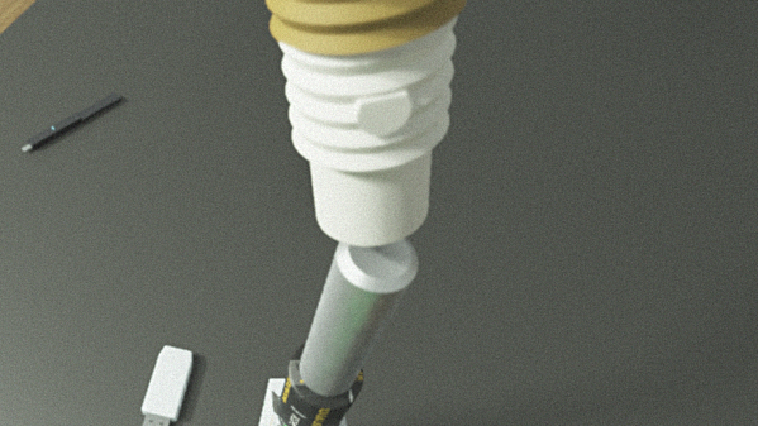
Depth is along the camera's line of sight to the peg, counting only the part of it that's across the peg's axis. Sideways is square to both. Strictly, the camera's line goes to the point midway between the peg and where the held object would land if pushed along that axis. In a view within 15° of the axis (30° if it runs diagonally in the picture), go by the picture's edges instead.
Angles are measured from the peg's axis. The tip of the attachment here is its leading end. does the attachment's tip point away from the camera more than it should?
no

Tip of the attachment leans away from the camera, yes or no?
No

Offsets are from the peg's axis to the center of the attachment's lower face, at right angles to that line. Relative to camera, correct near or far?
Near

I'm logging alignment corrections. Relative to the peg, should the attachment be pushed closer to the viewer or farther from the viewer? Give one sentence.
It should be pushed closer to the viewer.

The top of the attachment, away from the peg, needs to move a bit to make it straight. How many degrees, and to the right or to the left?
17° to the right

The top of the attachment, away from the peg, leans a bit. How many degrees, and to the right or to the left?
17° to the left

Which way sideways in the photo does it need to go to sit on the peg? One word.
right

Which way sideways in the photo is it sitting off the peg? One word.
left
